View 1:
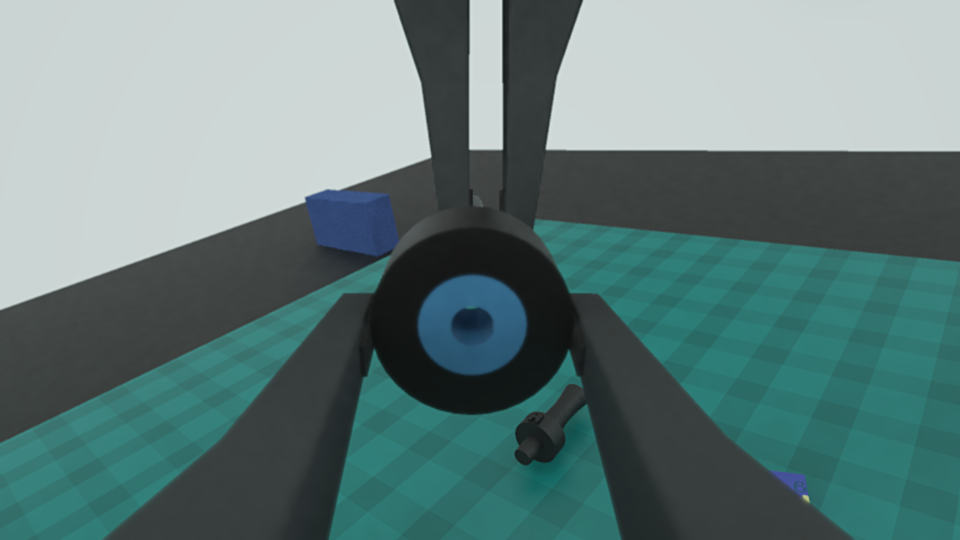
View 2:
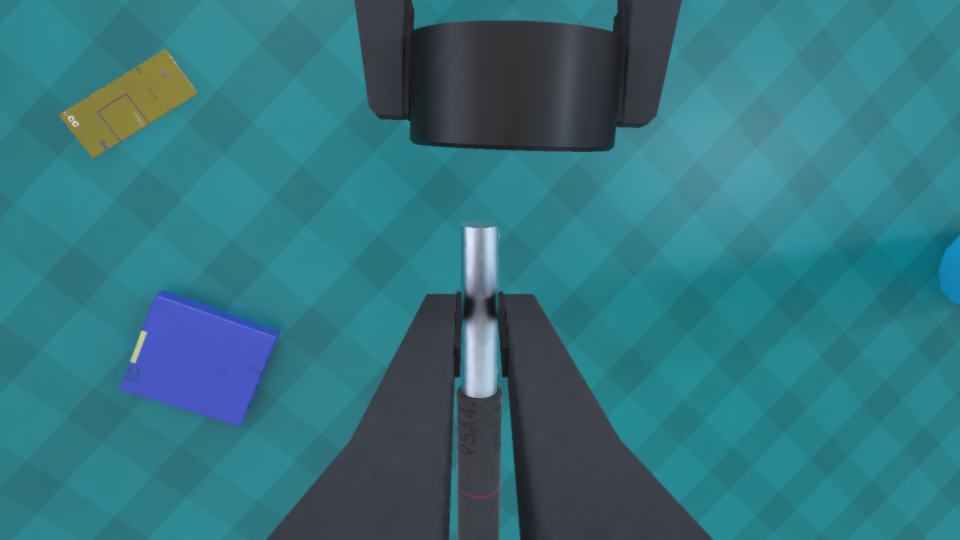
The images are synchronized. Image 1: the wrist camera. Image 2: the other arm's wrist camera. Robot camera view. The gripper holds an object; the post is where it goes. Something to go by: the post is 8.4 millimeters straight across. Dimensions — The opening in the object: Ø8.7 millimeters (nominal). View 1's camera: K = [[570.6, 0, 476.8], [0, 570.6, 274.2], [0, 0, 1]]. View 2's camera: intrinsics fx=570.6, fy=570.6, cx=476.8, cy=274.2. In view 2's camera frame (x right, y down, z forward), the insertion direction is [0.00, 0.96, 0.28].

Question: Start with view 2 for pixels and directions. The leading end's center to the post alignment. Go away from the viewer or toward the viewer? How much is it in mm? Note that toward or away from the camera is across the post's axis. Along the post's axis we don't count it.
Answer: Away, 5 mm
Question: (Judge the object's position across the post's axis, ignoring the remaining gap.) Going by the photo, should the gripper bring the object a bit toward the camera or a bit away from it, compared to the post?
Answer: A bit away from the camera, 5 mm.
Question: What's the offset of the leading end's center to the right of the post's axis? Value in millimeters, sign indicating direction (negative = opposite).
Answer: +6
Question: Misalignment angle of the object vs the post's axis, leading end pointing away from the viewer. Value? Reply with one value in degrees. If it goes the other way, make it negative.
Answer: -2
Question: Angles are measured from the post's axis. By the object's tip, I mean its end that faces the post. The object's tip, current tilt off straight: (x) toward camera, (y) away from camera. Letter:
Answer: x
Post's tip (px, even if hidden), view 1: (491, 290)
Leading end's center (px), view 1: (471, 291)
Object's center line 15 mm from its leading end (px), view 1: (472, 316)
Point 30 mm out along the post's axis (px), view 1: (501, 334)
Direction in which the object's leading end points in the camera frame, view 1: [-0.02, -0.32, 0.95]
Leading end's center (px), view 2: (511, 146)
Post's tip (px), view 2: (480, 224)
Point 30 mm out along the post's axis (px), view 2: (480, 79)
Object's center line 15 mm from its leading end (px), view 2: (514, 67)
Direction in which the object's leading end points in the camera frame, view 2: [-0.03, 0.97, 0.25]
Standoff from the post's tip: 17 mm
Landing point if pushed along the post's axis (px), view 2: (509, 229)
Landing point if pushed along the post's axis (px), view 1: (468, 270)
